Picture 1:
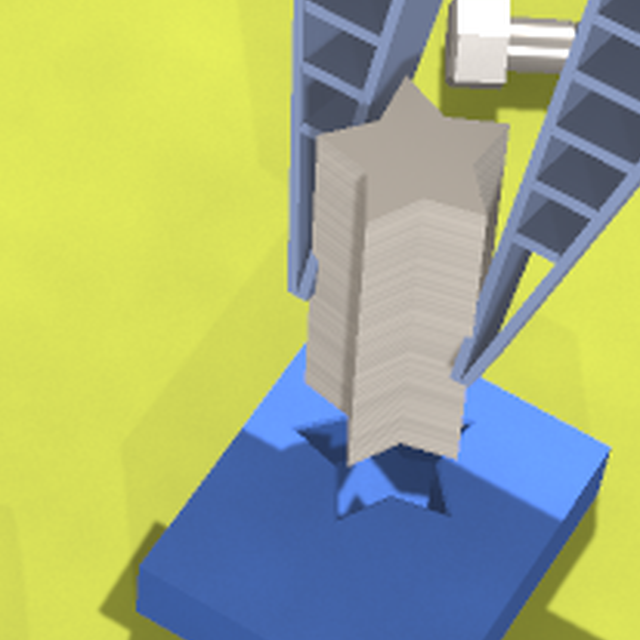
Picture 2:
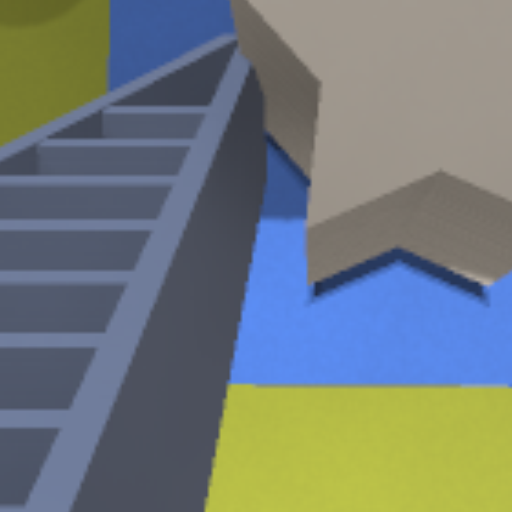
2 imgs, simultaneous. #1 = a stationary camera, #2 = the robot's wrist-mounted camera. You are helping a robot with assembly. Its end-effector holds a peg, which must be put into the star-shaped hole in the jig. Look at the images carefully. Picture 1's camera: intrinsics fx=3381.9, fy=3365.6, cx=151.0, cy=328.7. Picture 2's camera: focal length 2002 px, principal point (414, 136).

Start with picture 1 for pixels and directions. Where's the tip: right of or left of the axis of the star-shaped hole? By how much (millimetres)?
0.0 mm

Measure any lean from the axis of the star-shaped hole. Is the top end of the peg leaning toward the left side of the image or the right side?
Left side

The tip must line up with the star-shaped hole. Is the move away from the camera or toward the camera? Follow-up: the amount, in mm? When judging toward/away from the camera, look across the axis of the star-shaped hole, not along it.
0.0 mm
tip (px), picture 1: (394, 400)
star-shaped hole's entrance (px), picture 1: (386, 450)
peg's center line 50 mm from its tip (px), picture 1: (412, 210)
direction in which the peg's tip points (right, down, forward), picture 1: [0.01, 0.57, 0.82]
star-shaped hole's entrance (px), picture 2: (399, 180)
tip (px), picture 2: (398, 162)
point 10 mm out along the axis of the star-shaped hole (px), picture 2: (398, 169)
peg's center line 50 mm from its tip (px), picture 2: (428, 79)
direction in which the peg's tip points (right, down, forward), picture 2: [-0.05, 0.13, 0.99]
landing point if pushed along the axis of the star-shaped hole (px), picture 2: (399, 180)
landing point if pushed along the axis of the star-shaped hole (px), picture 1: (385, 450)

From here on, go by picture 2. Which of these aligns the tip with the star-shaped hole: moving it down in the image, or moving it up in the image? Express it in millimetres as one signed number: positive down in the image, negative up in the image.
0.0
